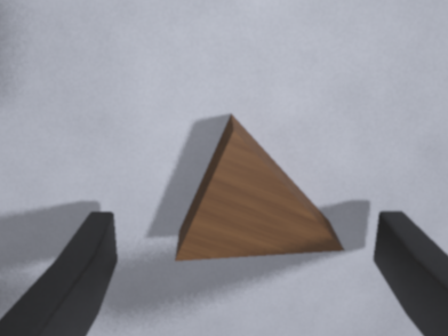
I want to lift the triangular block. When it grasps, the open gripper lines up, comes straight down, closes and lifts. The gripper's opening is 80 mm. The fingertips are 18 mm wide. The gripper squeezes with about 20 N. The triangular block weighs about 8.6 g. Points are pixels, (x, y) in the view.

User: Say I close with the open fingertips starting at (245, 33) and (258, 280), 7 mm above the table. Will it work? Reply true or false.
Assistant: true
